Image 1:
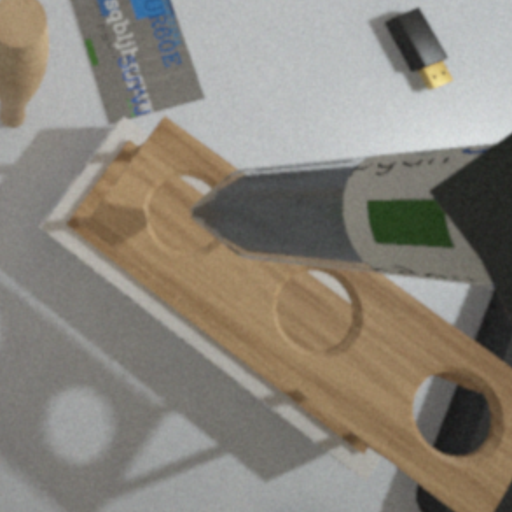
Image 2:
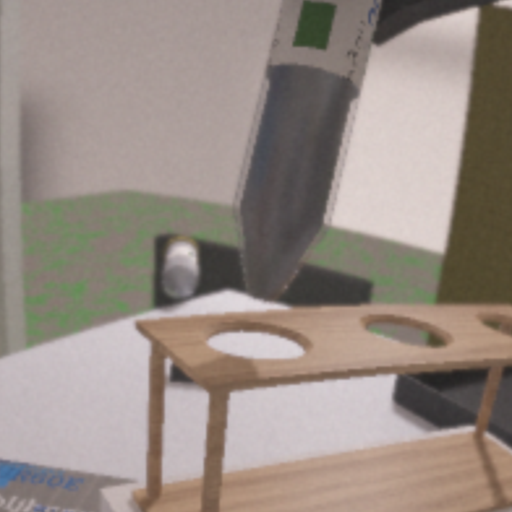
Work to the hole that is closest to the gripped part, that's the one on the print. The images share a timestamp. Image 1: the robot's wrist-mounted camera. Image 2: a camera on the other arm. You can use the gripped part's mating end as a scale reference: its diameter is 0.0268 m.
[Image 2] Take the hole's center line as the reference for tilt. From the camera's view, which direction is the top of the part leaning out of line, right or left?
Right
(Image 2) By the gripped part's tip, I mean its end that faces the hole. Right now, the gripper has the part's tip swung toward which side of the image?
Left
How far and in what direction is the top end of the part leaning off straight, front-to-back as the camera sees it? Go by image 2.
17° away from the camera
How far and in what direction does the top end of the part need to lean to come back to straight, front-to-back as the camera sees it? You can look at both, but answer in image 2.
17° toward the camera
